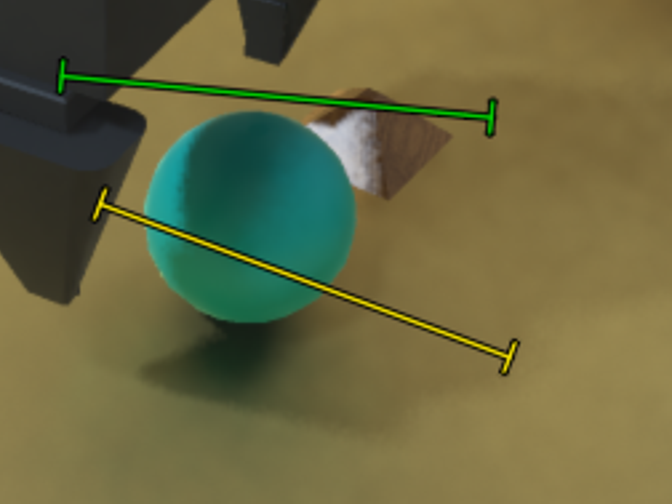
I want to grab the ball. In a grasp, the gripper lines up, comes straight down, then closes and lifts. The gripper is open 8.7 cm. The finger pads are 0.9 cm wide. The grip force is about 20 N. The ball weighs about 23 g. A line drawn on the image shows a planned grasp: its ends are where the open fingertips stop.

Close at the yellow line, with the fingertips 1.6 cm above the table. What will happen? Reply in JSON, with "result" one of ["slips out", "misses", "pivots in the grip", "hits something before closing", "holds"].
{"result": "holds"}
